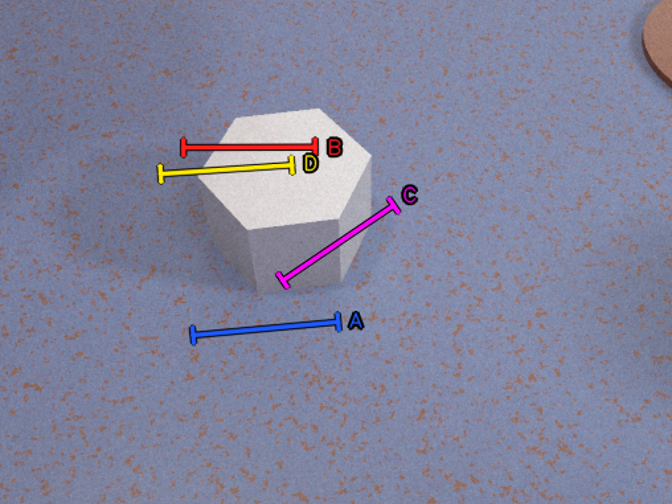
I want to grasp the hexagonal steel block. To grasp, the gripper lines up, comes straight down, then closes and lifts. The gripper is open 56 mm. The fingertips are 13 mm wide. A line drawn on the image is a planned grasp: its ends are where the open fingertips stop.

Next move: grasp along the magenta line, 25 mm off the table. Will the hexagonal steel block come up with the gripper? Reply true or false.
false
